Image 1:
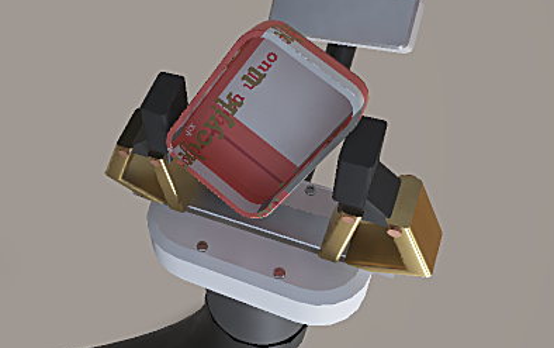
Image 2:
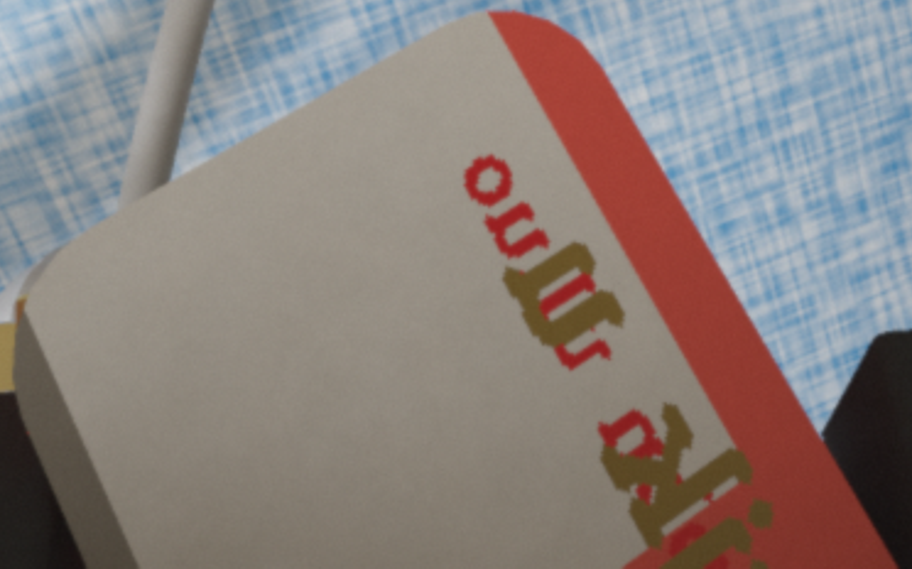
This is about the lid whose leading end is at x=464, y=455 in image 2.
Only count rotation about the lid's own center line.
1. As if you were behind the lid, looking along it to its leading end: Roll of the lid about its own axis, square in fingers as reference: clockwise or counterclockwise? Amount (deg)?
27° counterclockwise
